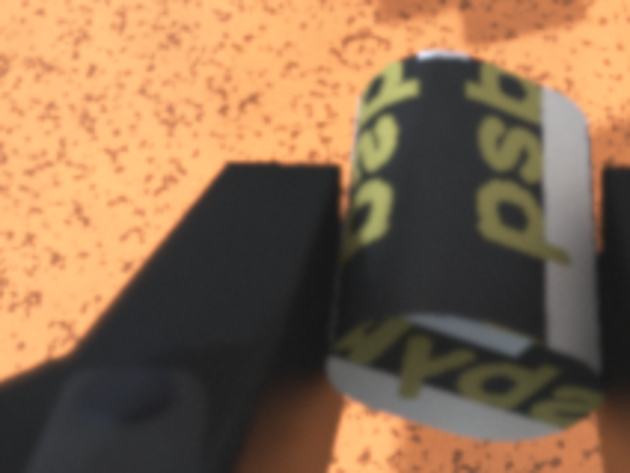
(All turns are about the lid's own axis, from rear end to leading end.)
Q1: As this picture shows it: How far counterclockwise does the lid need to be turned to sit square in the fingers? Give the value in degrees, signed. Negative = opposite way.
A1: 32
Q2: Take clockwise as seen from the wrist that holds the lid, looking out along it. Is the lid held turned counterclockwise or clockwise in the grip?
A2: Clockwise
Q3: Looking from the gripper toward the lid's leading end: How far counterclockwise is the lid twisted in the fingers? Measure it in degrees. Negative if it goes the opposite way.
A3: -32
